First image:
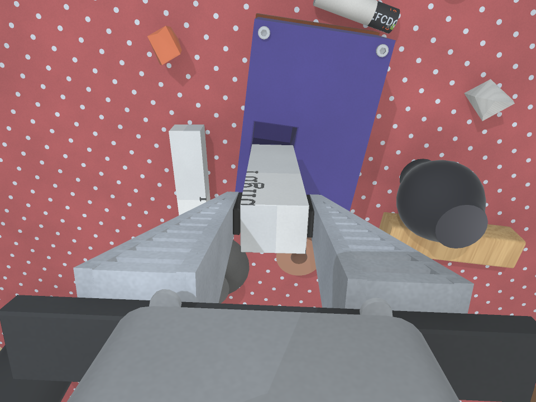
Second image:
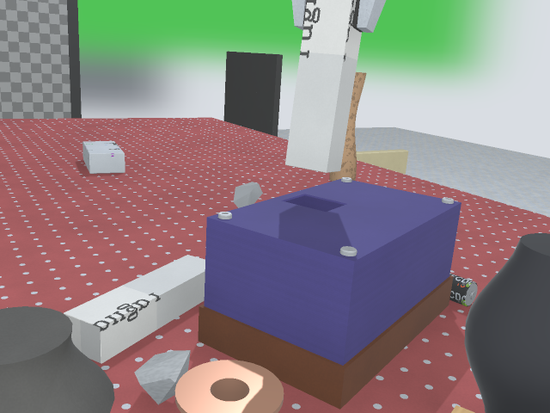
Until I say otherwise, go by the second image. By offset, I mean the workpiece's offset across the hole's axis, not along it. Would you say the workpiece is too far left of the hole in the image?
Yes
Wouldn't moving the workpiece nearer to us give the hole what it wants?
No
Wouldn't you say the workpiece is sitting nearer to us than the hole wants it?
Yes
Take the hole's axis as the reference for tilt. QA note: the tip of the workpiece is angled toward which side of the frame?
Left
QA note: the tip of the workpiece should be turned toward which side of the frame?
Right
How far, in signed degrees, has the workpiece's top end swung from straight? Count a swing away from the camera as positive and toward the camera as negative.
+5°
